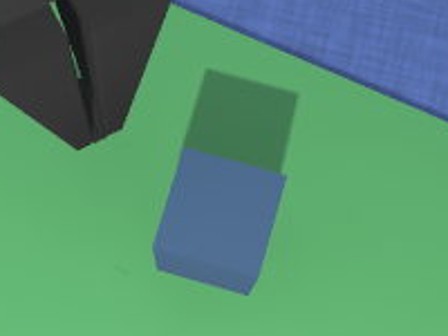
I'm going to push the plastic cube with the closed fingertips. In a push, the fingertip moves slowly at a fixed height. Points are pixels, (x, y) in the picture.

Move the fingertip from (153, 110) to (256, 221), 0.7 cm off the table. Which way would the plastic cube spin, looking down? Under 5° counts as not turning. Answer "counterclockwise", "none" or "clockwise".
clockwise
